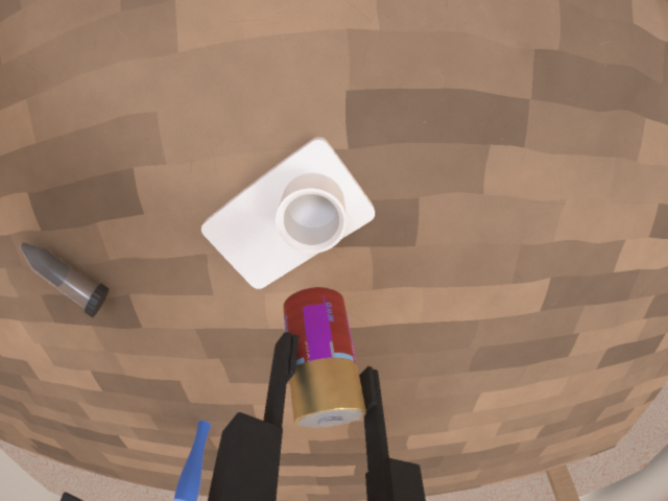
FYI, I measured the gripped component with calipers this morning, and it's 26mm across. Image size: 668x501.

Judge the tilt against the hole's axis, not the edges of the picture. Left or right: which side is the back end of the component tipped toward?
Right
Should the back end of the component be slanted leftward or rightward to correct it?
It should be slanted leftward.
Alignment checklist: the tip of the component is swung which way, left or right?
left
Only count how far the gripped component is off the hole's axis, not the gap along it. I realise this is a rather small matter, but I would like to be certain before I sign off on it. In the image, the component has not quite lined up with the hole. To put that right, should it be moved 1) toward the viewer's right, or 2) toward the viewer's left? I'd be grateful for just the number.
2
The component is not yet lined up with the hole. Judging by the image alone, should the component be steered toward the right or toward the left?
Toward the left
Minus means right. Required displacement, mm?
4.0 mm
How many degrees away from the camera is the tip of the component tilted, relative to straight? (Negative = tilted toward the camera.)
-18.8°
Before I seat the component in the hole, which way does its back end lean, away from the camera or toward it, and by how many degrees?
Away from the camera, by 18.8 degrees.
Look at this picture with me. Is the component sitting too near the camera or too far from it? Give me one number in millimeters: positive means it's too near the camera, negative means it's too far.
-20.4 mm
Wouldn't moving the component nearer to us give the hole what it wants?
Yes
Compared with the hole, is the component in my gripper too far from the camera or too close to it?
It's too far from the camera.
